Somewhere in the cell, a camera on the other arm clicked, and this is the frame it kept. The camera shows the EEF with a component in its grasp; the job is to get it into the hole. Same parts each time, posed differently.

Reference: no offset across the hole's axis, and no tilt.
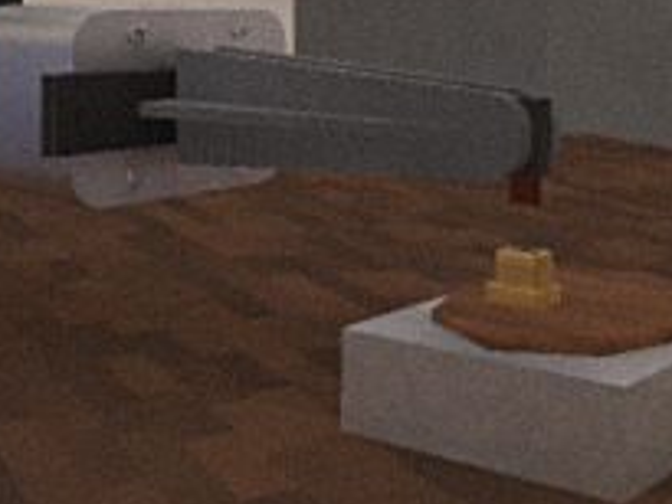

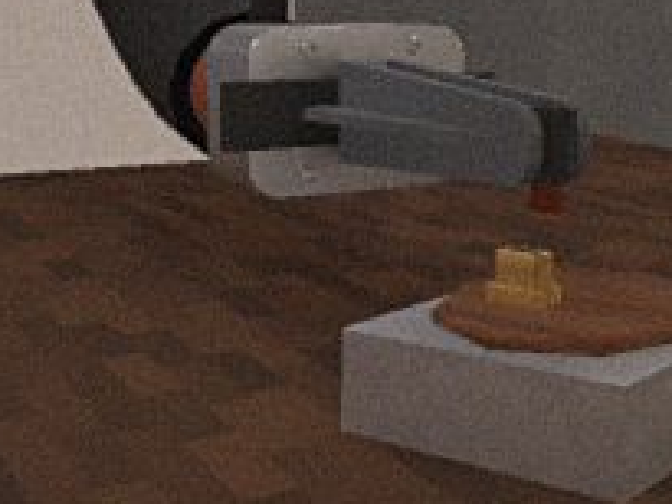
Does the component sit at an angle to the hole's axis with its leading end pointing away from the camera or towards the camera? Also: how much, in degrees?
6° towards
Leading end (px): (544, 211)

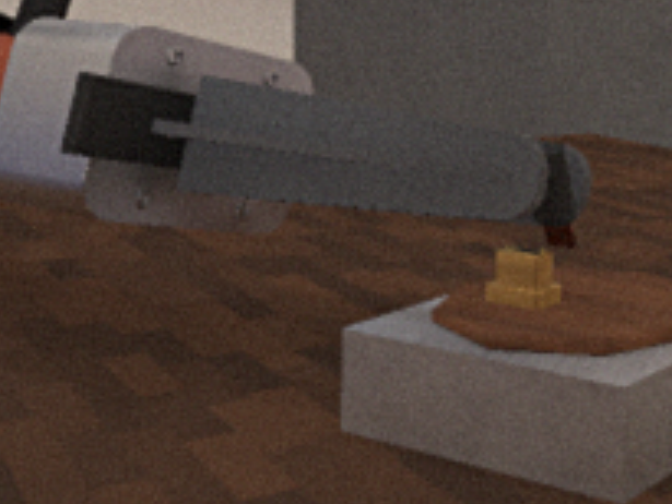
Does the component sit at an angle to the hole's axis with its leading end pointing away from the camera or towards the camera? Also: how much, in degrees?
15° away
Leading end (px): (561, 245)

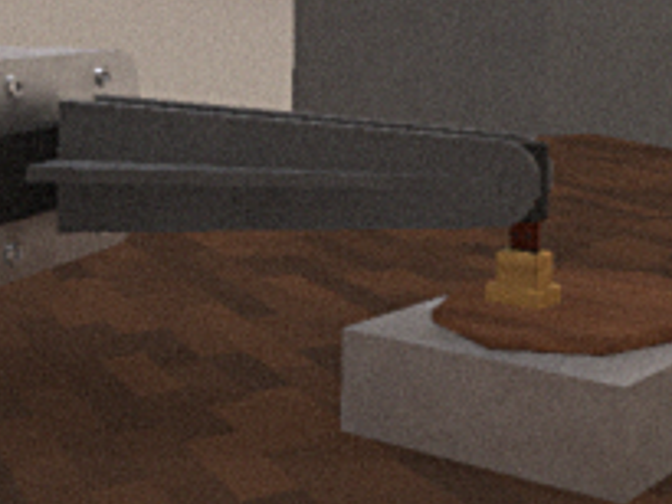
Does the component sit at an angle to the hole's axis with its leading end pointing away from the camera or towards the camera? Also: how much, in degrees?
0°
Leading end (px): (524, 248)

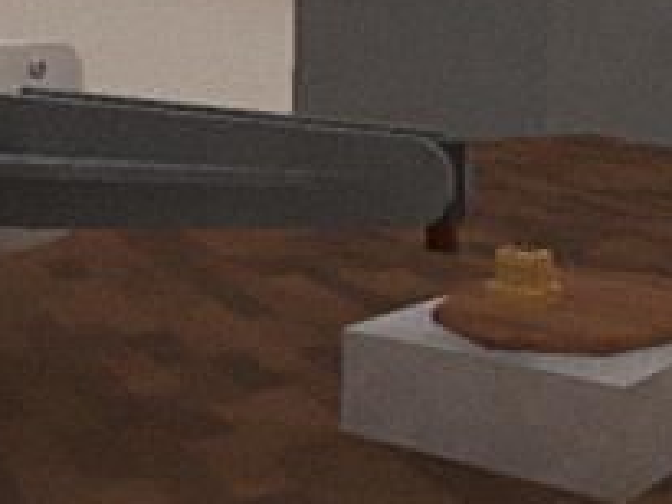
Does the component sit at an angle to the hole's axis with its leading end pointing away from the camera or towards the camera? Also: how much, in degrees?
0°
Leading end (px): (441, 251)

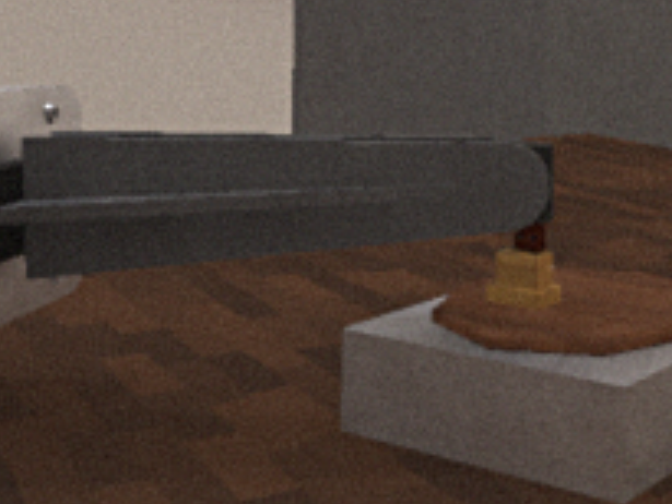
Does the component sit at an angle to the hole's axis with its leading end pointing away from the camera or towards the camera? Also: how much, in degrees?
0°
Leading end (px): (530, 250)
